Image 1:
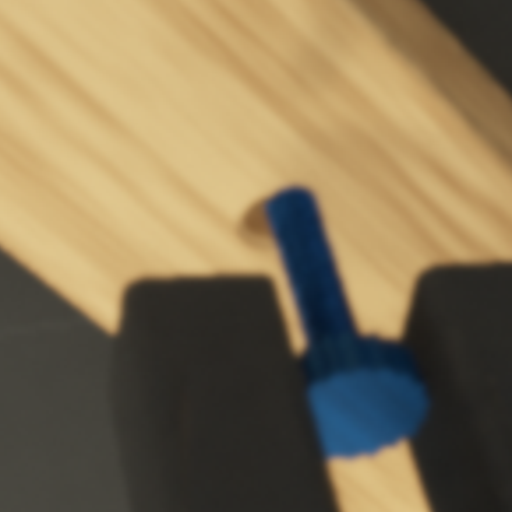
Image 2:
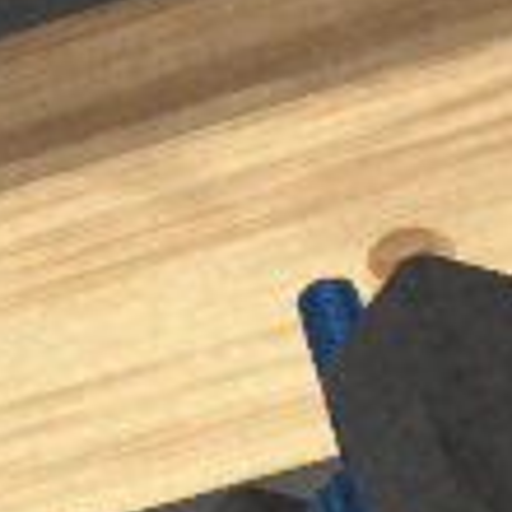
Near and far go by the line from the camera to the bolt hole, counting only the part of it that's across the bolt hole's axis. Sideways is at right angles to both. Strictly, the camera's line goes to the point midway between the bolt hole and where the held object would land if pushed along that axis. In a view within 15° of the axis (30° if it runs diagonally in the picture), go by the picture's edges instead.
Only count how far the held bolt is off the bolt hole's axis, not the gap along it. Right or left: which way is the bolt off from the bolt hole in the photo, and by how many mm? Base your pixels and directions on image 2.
Left, 5.3 mm

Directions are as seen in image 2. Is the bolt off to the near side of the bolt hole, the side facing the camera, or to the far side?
near

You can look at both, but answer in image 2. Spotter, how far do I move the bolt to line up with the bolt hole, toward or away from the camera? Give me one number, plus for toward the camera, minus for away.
-3.8 mm
